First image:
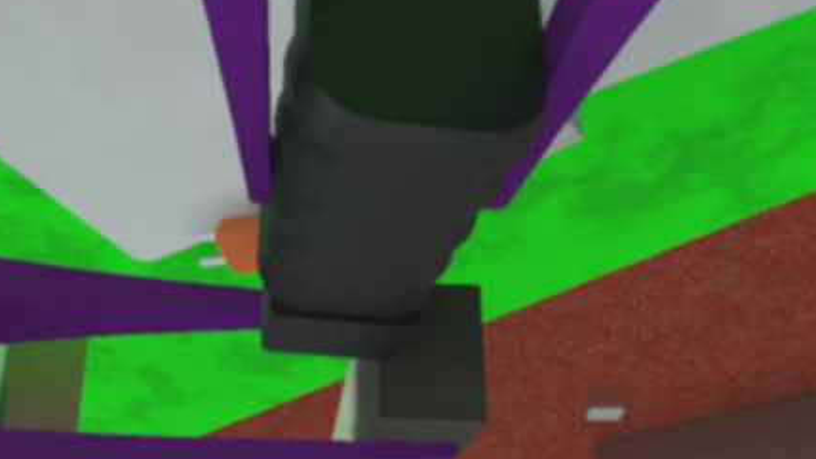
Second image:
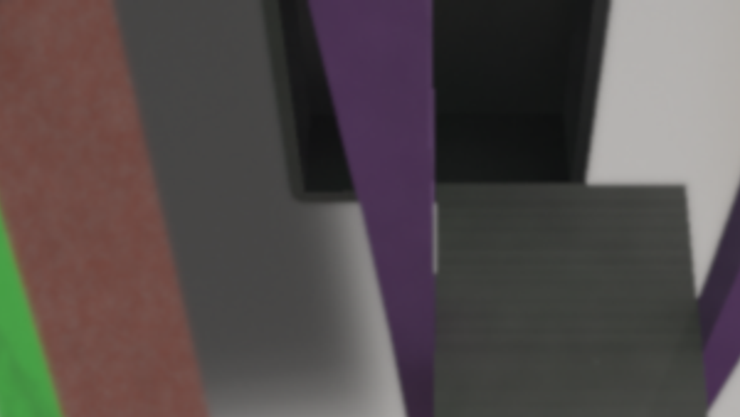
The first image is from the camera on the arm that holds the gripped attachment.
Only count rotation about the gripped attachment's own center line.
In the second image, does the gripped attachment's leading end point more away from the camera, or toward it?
toward
